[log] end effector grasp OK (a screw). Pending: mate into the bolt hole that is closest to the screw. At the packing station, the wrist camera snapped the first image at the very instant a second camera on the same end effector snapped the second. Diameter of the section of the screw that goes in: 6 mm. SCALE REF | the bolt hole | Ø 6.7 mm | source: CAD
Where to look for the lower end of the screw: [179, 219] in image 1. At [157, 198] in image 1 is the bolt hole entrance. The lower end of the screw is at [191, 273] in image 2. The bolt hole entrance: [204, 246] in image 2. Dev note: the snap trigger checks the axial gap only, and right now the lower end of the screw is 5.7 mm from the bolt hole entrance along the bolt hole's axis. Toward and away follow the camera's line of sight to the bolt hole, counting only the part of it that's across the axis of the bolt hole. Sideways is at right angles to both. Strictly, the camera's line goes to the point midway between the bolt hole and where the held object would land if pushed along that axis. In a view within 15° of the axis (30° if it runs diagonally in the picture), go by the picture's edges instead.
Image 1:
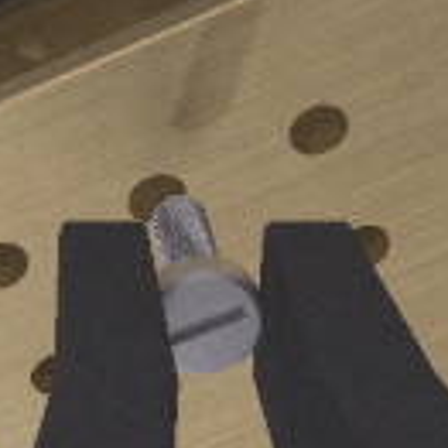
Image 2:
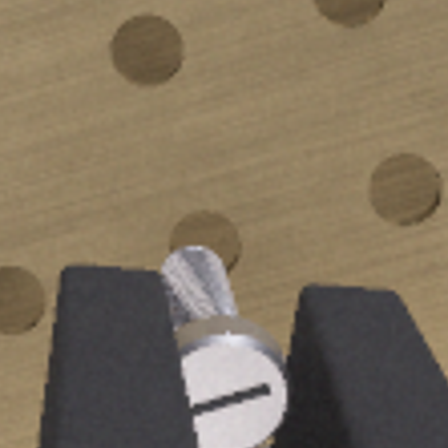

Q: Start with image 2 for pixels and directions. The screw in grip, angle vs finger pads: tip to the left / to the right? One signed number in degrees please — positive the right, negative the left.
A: 0
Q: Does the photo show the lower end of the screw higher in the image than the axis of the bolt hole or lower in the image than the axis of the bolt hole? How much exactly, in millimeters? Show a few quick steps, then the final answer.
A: Tip at [191, 273], bolt hole at [204, 246]
Gap along the axis ≈ 5.7 mm
Pushed straight in, it lands at [192, 261]
Its miss has a component of 15.2 px toward the bottom of the picture
Scale that way ≈ 10.59 px/mm
Offset = 15.2 / 10.59 = 1.4 mm
=> 1.4 mm lower
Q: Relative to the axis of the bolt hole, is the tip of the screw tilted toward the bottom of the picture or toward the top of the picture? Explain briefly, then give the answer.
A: Tip at [191, 273]
20 mm back along its center line: [218, 378]
If it were straight, that would be at [188, 324]
The difference has a component of 55.2 px toward the bottom of the picture
At about 11.82 px/mm, that's 55.2 / 11.82 = 4.7 mm
Its back end leans asin(4.7 / 20) = 14° that way, so its tip points toward the top of the picture
=> up
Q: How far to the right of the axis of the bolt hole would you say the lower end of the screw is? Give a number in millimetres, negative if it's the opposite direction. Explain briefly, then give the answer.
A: Tip at [191, 273], bolt hole at [204, 246]
Gap along the axis ≈ 5.7 mm
Pushed straight in, it lands at [192, 261]
Its miss has a component of 11.9 px to the left
Scale that way ≈ 10.87 px/mm
Offset = 11.9 / 10.87 = 1.1 mm
=> -1.1
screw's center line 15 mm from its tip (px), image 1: [195, 284]
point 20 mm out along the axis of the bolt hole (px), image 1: [203, 318]
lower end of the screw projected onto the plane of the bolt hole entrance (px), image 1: [166, 187]
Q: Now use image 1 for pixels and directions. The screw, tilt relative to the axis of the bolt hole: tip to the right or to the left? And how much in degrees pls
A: 3° right
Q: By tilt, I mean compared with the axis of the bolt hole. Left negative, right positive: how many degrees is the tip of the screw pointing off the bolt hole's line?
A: 3°
